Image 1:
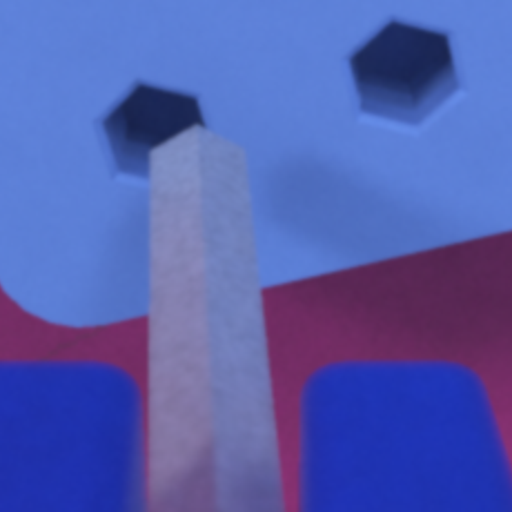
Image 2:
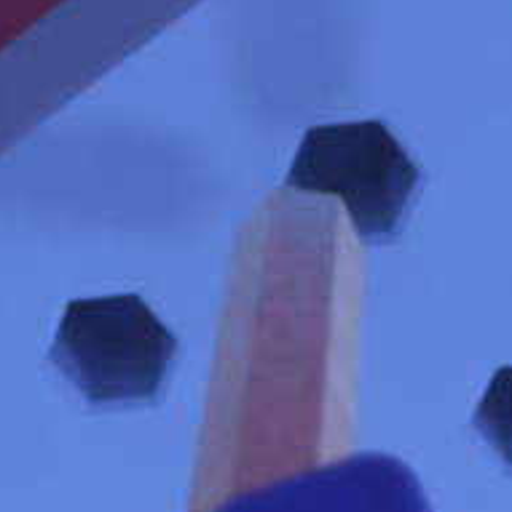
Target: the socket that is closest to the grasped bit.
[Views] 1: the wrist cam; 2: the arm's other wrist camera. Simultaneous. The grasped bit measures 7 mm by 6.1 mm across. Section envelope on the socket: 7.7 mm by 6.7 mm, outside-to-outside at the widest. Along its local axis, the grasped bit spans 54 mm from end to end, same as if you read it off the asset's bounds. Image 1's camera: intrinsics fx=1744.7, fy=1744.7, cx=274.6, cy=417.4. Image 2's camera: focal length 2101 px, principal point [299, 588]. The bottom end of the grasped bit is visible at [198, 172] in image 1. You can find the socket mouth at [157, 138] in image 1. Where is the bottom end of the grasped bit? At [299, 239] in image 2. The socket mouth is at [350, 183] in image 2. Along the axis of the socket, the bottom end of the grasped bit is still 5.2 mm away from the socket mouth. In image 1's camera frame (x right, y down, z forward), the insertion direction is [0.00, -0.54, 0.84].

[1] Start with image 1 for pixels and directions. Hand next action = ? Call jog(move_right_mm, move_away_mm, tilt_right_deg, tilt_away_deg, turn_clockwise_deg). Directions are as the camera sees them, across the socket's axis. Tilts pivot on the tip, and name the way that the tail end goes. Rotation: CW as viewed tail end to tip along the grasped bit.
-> jog(-3.0, 0.3, -3, 1, -15)
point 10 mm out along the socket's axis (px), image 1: [148, 203]
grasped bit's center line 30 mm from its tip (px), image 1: [210, 416]
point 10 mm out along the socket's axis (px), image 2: [354, 257]
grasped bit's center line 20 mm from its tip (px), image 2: [278, 428]
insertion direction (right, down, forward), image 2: [0.00, -0.54, 0.84]
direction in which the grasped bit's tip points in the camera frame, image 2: [0.05, -0.57, 0.82]
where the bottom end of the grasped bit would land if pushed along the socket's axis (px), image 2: [299, 201]
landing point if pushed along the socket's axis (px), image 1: [201, 139]
